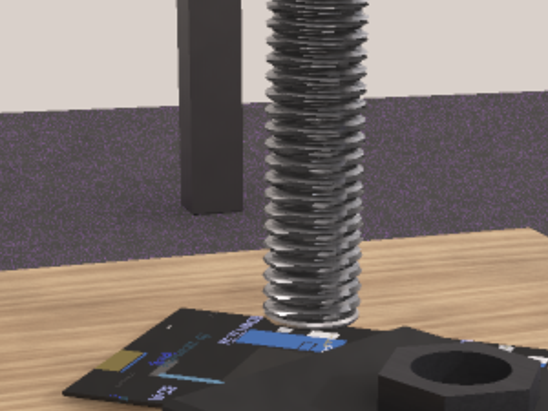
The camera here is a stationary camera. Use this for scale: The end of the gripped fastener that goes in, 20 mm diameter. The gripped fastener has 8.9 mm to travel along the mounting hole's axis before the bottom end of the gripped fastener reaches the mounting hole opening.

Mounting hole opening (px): (461, 367)
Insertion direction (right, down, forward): [-0.05, 0.94, 0.35]
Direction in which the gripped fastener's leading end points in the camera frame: [-0.06, 0.93, 0.36]
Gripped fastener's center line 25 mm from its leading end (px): (313, 195)
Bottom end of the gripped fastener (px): (311, 316)

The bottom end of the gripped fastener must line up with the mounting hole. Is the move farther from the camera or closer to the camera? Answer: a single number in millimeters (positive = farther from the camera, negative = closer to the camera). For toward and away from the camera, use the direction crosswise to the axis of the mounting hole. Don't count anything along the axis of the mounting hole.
-3.6

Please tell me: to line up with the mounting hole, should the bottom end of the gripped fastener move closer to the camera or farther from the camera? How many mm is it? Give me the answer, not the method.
3.6 mm closer
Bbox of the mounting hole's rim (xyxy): [410, 351, 512, 385]
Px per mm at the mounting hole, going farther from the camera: 1.6
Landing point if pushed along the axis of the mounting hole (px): (311, 358)
